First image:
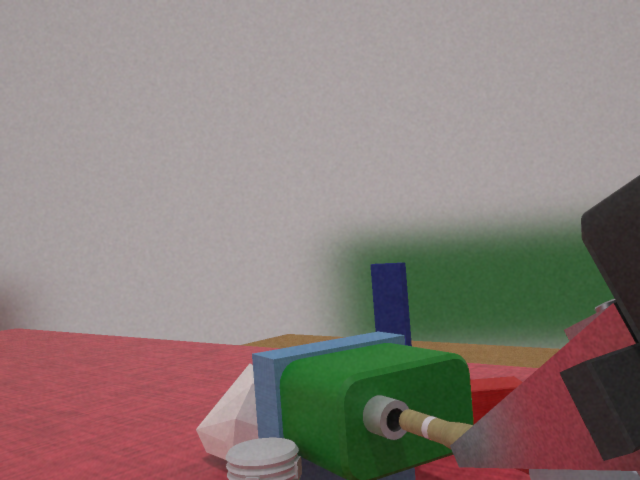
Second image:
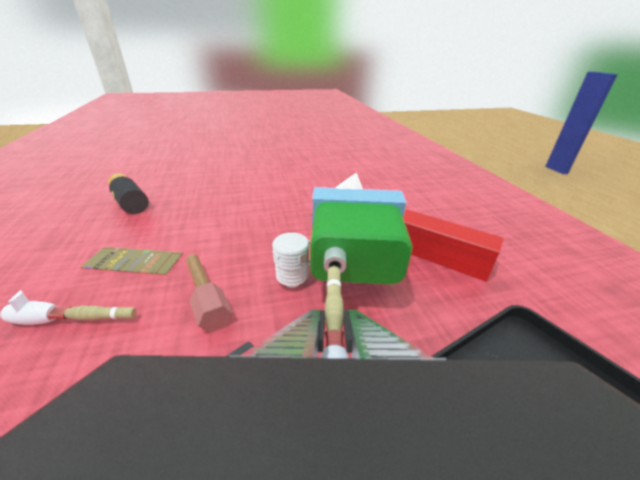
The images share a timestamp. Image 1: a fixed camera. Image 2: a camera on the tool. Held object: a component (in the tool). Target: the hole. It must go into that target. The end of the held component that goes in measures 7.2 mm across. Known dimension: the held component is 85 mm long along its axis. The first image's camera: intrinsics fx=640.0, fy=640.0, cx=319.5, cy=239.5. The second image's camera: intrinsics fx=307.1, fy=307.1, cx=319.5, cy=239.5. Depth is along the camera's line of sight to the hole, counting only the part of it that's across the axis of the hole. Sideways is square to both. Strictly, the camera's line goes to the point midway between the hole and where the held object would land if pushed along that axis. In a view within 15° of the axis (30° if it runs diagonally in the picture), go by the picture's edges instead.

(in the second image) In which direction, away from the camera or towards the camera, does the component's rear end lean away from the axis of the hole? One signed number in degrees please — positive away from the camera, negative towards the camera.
2
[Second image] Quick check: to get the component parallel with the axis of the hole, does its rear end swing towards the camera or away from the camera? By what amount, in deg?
Towards, 2°
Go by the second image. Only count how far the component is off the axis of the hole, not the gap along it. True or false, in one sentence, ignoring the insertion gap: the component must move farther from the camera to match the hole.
True, it must move farther from the camera.
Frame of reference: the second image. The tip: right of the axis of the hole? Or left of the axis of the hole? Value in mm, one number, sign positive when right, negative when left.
-0.6
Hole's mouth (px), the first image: [395, 419]
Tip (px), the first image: [406, 419]
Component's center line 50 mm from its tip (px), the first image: [526, 460]
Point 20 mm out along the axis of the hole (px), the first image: [433, 432]
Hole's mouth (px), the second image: [335, 265]
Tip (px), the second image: [333, 270]
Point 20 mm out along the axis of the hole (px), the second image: [334, 287]
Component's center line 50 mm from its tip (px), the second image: [334, 342]
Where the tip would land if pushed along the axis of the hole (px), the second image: [334, 263]
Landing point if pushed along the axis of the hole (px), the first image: [393, 415]
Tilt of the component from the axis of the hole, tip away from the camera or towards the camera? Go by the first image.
Towards
